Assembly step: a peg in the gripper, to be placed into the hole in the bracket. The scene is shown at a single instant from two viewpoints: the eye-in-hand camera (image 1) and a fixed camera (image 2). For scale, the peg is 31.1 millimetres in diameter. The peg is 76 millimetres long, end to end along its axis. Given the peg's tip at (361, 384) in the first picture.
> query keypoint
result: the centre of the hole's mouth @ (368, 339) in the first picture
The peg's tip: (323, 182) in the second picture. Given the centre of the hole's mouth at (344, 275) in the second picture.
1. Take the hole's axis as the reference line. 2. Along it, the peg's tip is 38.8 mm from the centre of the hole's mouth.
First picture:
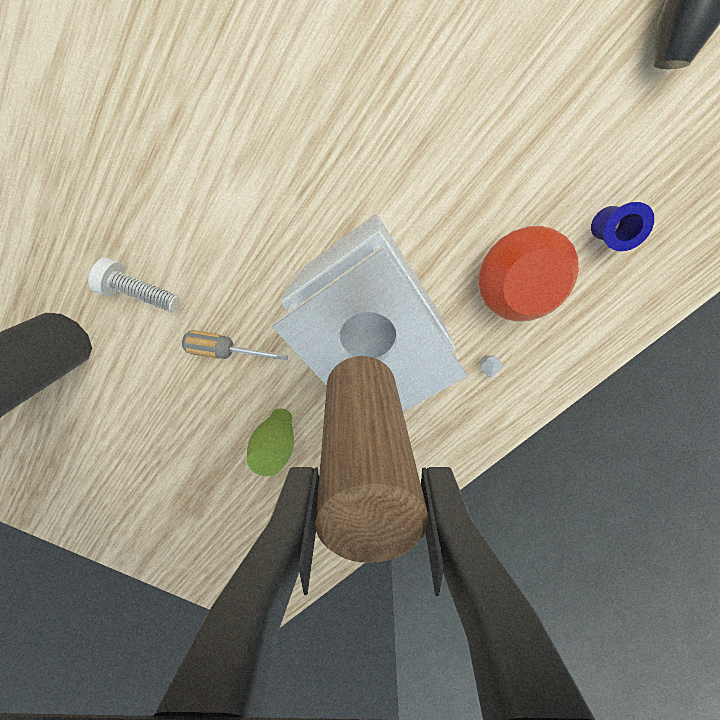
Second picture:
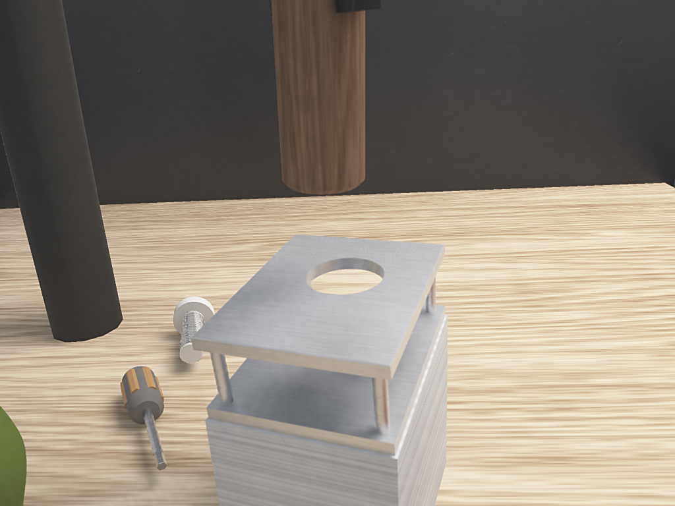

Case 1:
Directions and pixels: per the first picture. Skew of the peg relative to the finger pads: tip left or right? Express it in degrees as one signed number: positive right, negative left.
-3
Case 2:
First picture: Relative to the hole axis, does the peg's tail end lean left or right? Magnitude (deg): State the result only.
right, 2°
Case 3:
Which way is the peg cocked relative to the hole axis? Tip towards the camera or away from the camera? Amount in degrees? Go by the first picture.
away, 3°
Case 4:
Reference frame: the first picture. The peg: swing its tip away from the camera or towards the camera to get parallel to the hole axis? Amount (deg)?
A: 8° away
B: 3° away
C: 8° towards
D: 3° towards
D
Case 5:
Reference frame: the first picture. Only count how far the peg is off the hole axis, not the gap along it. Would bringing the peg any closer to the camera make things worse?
No
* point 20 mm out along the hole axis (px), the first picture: (369, 357)
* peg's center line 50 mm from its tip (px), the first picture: (367, 462)
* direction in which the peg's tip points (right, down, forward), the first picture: [-0.04, -0.46, 0.89]
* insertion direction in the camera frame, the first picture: [-0.01, -0.51, 0.86]
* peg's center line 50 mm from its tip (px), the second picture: (319, 42)
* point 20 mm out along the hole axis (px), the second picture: (341, 229)
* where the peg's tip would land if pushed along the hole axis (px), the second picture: (332, 274)
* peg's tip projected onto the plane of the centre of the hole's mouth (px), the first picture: (360, 344)
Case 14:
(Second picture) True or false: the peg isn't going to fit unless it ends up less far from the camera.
True
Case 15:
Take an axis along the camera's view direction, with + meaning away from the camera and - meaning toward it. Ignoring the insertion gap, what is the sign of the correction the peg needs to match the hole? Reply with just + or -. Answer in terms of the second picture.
-
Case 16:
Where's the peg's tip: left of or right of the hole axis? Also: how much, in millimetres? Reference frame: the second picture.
left, 5.0 mm
